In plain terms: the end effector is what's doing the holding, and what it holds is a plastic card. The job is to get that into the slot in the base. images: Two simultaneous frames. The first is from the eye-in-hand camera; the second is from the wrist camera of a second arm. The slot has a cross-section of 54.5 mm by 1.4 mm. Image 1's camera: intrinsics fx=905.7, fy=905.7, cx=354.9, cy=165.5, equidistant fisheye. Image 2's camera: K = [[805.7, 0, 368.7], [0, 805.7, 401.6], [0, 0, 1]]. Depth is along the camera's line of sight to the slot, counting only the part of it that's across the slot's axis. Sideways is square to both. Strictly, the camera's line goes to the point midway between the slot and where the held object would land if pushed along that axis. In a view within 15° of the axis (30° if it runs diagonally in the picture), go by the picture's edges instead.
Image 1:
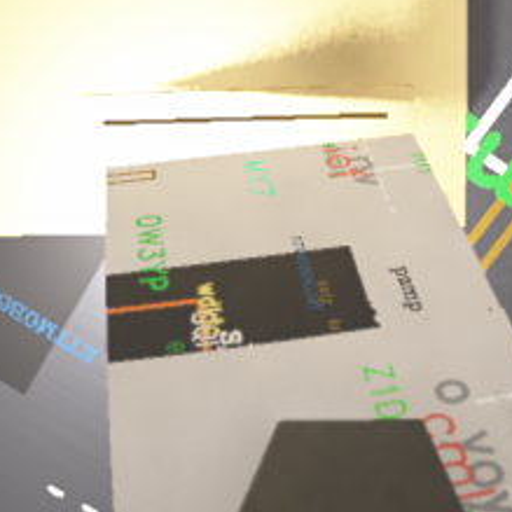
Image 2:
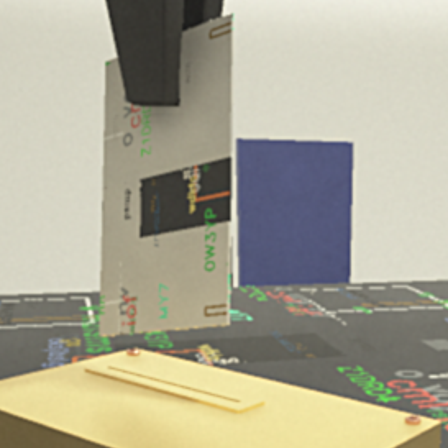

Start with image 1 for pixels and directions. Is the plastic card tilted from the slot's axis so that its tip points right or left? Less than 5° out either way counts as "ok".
Left
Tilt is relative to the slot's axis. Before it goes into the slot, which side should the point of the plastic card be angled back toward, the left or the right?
It should be angled back toward the right.
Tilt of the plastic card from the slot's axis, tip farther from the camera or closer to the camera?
Closer
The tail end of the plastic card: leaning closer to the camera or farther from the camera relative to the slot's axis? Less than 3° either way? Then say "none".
Farther
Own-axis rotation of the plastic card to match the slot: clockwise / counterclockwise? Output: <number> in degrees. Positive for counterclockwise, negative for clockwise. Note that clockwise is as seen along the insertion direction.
0
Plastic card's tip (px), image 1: [261, 150]
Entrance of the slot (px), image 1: [242, 118]
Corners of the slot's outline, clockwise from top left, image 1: [106, 119], [383, 111], [383, 118], [107, 126]
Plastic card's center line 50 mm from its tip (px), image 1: [316, 362]
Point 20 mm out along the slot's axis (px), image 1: [229, 151]
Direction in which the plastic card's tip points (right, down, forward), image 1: [-0.22, -0.56, 0.80]
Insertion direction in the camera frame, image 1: [-0.01, -0.32, 0.95]
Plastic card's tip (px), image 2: [160, 330]
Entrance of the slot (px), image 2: [169, 383]
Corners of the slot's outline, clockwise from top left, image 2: [108, 368], [111, 367], [238, 400], [235, 401]
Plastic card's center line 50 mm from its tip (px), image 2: [163, 160]
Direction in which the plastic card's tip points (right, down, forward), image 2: [-0.01, 1.00, -0.04]
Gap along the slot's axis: 15 mm
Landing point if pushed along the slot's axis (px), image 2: [162, 379]
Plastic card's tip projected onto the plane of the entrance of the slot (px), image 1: [268, 126]
